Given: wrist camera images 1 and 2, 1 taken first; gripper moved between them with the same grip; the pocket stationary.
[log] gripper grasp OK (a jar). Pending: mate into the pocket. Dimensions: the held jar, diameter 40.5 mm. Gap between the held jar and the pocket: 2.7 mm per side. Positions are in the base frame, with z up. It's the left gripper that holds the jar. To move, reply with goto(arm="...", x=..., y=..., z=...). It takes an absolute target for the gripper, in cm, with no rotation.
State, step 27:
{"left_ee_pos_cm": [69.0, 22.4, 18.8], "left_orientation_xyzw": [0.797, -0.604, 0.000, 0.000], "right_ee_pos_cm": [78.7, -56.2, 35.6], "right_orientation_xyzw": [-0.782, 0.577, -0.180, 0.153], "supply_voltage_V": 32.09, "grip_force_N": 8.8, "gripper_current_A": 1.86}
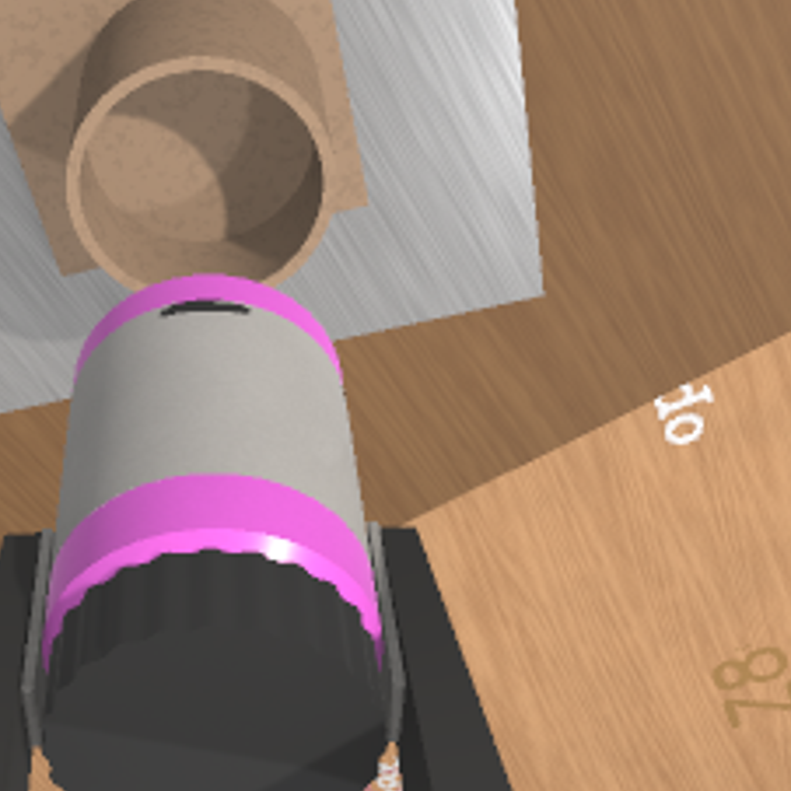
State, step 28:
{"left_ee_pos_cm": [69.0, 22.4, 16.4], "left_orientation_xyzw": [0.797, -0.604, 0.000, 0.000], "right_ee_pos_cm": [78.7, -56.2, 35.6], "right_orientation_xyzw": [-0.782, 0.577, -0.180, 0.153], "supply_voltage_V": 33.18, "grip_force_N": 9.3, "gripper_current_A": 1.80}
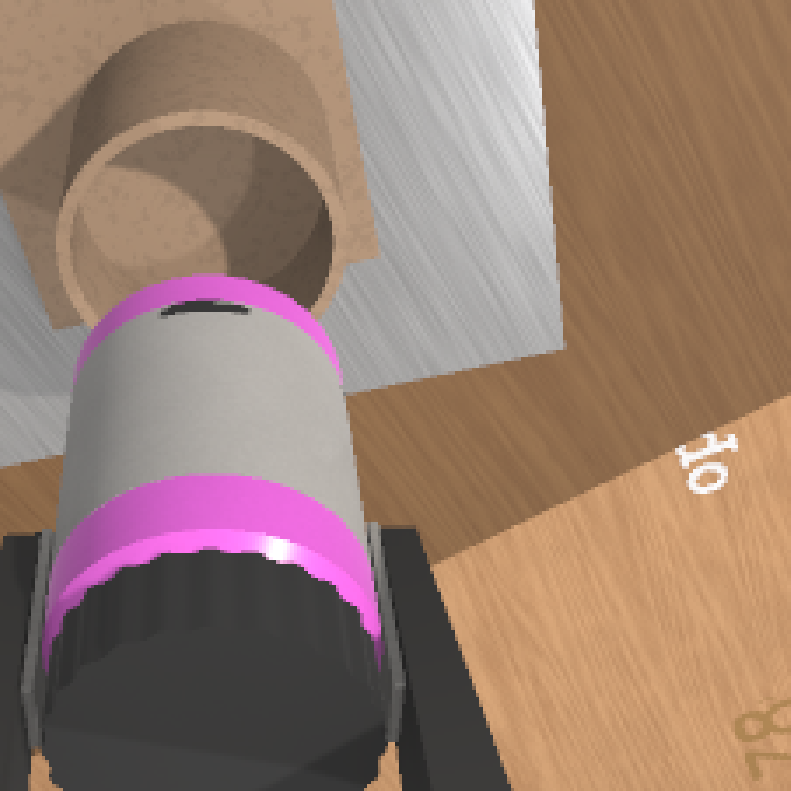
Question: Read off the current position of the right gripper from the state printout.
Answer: [78.7, -56.2, 35.6]
